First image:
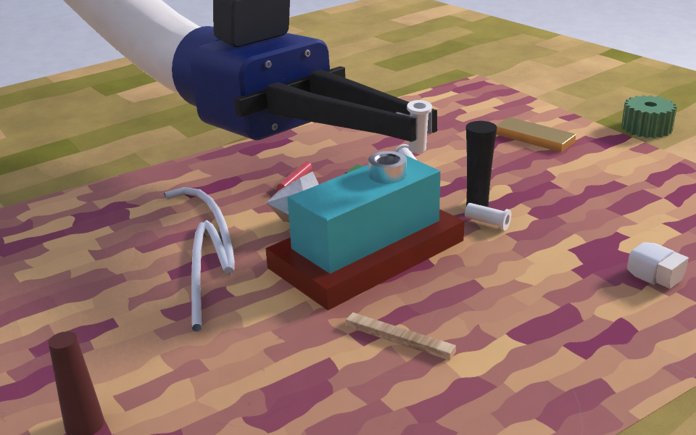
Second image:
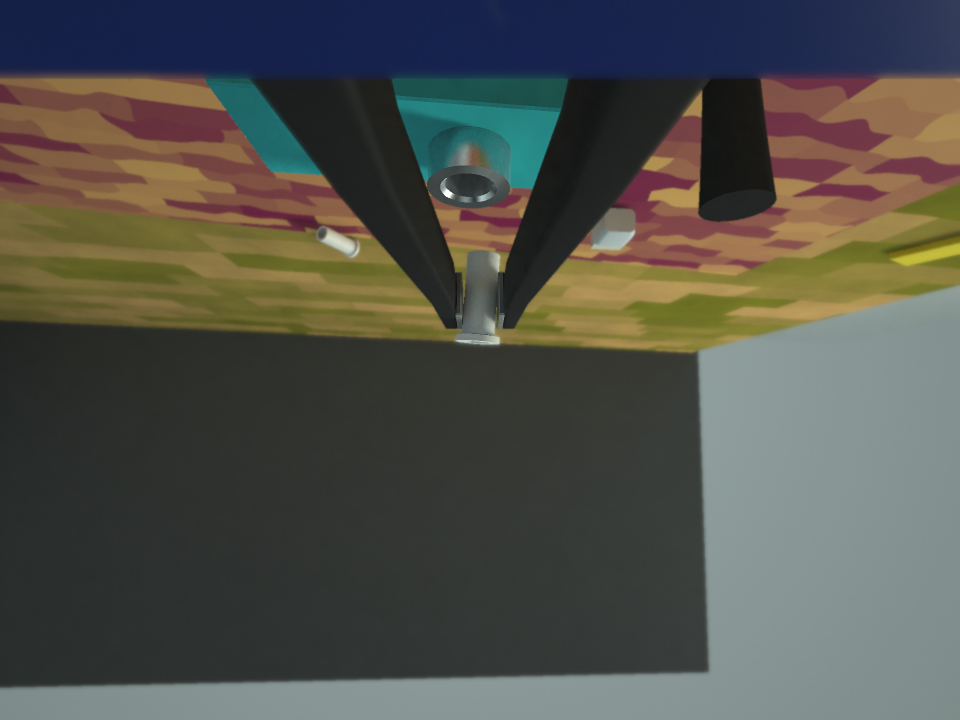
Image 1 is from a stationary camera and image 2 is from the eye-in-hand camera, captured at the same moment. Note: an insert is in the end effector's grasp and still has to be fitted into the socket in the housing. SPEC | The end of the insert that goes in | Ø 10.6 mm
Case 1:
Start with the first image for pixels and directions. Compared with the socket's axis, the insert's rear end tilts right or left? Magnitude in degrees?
2° right
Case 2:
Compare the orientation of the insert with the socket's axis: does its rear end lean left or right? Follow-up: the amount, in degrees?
2° right
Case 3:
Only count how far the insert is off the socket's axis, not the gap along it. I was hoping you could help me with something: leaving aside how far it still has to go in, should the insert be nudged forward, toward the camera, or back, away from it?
back
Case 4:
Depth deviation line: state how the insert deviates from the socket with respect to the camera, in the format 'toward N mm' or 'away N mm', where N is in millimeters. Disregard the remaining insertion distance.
toward 10 mm
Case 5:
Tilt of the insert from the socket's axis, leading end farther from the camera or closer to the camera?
farther
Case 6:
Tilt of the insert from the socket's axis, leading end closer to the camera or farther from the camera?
farther
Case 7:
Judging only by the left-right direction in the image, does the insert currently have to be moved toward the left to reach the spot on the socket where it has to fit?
Yes
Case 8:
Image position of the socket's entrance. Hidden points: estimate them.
[387, 159]
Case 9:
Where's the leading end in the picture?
[417, 148]
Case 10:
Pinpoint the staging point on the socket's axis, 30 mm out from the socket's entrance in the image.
[387, 113]
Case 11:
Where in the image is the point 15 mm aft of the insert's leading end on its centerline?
[418, 126]
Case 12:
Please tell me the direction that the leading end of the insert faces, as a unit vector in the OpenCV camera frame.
[0.00, 0.82, 0.58]
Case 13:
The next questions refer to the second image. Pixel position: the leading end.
[483, 255]
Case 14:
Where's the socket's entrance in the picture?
[468, 188]
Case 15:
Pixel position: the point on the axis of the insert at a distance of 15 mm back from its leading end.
[480, 301]
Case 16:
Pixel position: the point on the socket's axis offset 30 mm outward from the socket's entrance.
[464, 291]
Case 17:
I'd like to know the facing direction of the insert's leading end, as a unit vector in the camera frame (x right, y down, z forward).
[0.07, -1.00, 0.04]
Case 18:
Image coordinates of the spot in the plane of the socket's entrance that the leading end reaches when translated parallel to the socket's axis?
[484, 220]
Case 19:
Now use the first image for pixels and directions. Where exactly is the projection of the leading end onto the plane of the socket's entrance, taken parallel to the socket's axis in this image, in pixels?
[417, 166]
